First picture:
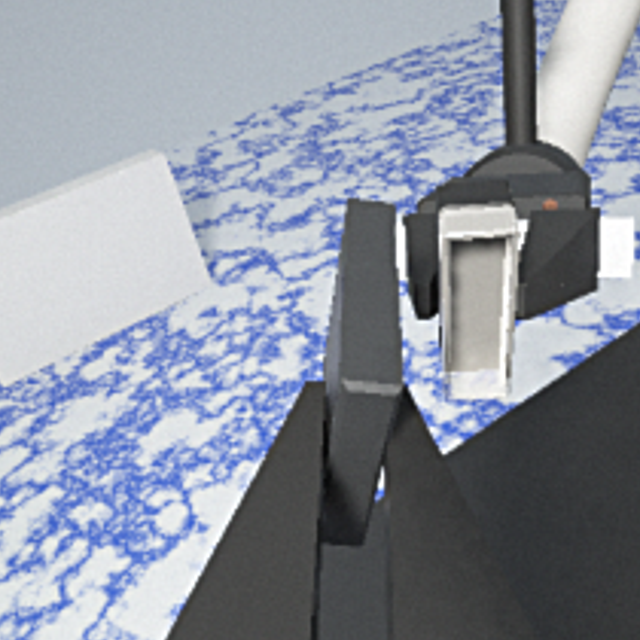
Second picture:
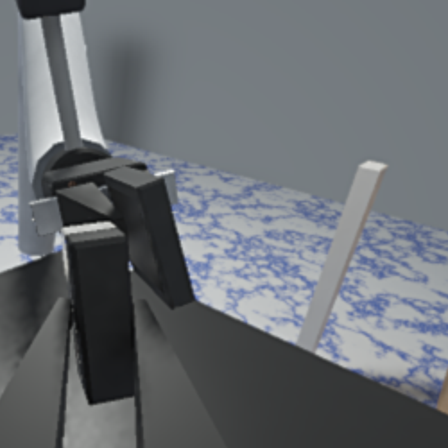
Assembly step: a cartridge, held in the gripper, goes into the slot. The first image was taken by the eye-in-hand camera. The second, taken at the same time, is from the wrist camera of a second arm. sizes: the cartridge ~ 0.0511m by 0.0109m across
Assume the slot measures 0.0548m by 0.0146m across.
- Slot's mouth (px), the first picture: x=479, y=325
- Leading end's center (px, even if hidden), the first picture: x=356, y=284
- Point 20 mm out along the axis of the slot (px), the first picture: x=488, y=381
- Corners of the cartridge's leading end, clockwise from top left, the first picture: x=352, y=199, x=388, y=204, x=359, y=355, x=328, y=352
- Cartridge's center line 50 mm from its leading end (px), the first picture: x=354, y=442
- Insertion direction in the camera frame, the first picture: [0.01, -0.69, 0.73]
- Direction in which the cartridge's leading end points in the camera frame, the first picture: [0.01, -0.69, 0.73]
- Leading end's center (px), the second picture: x=169, y=247
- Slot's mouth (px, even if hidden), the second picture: x=93, y=301
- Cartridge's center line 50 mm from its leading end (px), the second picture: x=132, y=222
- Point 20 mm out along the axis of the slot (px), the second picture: x=84, y=284
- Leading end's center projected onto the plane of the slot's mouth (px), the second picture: x=169, y=247
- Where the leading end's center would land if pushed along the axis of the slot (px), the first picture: x=356, y=283
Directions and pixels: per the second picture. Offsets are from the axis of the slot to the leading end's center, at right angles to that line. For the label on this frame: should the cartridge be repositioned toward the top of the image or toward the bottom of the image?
Bottom
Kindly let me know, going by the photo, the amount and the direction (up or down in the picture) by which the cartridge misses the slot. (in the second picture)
Up, 19.1 mm
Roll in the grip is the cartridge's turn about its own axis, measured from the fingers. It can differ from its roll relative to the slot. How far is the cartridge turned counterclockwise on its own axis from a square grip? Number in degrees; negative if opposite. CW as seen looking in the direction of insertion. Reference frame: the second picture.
-7
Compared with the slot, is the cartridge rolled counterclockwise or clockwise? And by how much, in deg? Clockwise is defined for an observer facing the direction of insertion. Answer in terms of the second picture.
Clockwise, 13°
